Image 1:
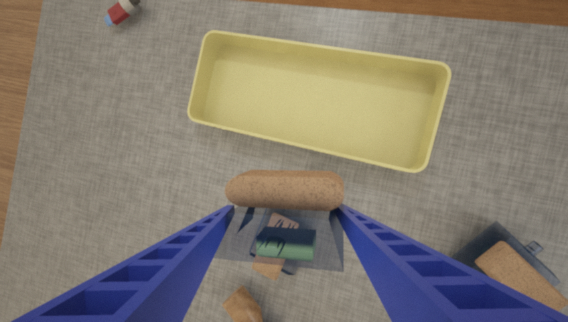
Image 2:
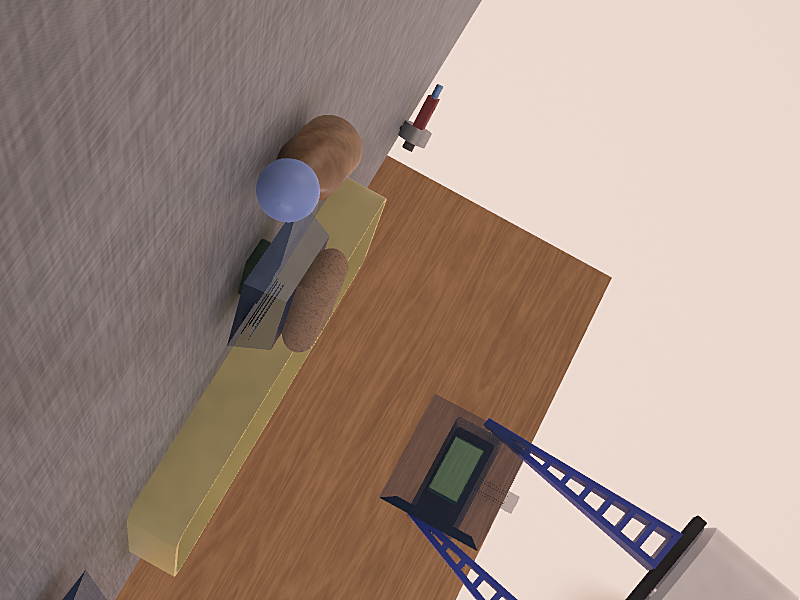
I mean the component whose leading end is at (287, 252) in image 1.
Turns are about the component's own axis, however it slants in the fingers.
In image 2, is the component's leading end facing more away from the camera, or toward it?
toward
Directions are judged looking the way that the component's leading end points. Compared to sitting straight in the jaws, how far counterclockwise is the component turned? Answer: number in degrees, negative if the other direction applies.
-13
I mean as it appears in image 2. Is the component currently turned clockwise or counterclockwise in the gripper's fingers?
counterclockwise
